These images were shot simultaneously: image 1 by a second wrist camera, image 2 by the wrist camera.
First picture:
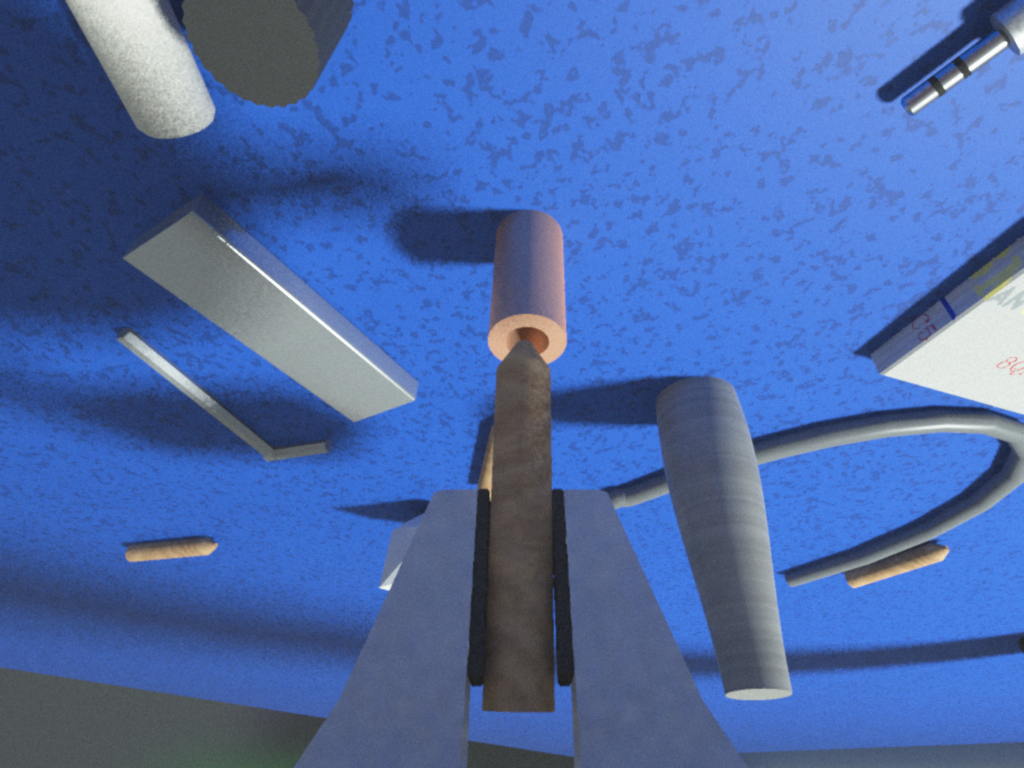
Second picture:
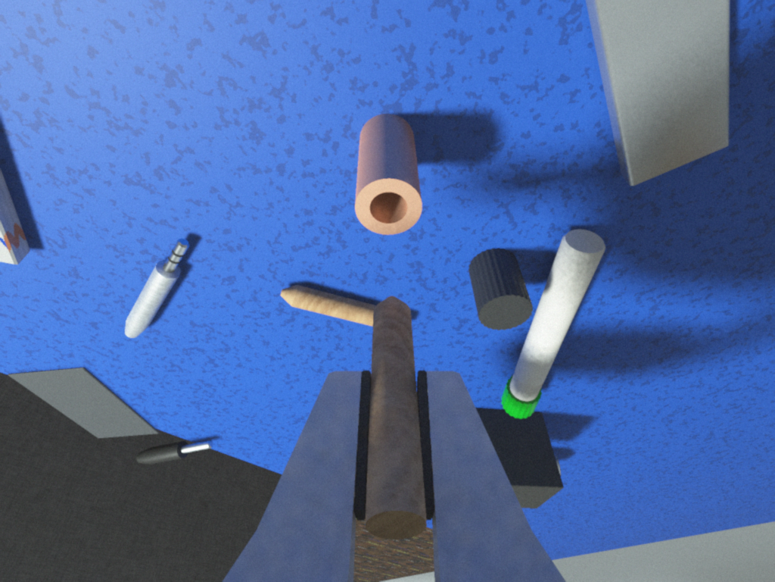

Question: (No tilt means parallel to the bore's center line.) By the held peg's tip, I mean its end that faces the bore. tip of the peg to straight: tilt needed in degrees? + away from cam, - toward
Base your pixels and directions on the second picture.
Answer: -9.5°
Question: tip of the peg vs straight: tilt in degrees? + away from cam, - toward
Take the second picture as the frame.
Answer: +9.5°
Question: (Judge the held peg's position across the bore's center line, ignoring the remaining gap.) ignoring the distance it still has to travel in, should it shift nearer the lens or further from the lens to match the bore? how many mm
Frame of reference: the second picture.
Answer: nearer the lens, 14 mm
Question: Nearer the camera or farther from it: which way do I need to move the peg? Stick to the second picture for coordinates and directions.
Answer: Nearer the camera.
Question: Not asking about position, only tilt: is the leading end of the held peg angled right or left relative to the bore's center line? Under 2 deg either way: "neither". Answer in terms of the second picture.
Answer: neither
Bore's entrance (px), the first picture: [527, 342]
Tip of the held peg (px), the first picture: [523, 344]
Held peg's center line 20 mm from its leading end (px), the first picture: [521, 478]
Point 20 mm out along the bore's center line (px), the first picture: [525, 437]
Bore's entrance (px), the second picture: [388, 208]
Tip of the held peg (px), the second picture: [391, 299]
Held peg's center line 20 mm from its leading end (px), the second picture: [393, 371]
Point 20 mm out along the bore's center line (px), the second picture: [390, 275]
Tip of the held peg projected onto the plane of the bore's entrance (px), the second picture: [390, 258]
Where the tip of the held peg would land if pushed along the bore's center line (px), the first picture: [525, 282]
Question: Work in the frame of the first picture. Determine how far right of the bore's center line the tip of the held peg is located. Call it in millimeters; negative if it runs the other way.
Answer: -1
